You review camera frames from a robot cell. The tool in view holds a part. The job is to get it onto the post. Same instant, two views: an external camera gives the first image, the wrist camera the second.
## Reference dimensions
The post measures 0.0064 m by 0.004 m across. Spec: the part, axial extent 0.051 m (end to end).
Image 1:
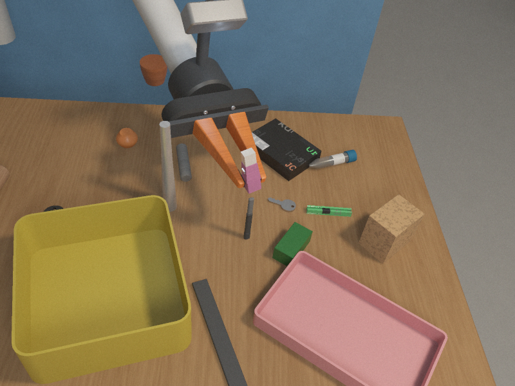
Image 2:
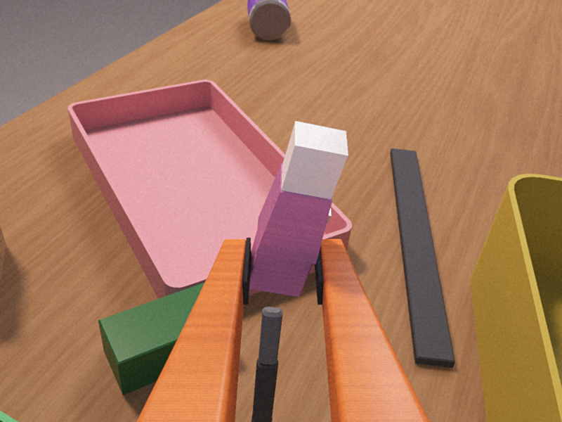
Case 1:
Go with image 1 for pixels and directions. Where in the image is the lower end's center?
(252, 187)

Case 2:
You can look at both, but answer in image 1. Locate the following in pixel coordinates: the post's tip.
(251, 198)

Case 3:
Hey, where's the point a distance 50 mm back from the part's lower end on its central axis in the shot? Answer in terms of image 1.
(248, 152)

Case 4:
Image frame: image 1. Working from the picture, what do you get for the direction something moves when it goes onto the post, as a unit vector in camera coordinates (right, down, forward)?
[-0.09, 0.67, 0.74]

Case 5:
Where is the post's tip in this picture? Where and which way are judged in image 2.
(272, 309)

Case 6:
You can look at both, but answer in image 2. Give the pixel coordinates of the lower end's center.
(274, 275)

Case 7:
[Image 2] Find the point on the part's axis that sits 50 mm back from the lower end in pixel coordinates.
(320, 141)

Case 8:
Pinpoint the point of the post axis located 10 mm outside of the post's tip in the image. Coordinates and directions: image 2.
(275, 287)

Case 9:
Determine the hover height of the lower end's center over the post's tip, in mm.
16 mm

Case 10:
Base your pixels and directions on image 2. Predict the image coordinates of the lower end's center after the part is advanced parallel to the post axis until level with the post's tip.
(270, 312)

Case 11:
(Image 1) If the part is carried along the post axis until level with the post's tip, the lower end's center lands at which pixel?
(251, 197)

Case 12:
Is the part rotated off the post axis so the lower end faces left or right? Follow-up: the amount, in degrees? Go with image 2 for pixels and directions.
Left, 8.6°

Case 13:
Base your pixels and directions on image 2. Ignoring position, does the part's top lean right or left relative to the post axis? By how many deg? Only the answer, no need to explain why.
Right, 8.6°

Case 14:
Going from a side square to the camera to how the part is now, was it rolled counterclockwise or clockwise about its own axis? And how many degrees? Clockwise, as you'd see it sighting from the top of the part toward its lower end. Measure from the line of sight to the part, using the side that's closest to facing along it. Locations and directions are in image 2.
Counterclockwise, 12.7°

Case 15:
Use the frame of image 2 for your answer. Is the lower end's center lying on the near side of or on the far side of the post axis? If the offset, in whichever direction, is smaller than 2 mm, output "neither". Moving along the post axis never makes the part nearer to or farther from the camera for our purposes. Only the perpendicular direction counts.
neither

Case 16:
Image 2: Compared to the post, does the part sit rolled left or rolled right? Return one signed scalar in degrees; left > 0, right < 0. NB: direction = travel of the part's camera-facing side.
-1.5

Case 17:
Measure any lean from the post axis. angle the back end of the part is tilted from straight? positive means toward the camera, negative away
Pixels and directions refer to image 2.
+5.2°

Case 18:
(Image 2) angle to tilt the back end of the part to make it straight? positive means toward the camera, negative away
-5.2°

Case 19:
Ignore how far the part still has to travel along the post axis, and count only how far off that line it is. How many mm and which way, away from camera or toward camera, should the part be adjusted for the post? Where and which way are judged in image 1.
1 mm toward the camera.

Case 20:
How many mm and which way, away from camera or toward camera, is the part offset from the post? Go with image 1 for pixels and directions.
1 mm away from the camera.
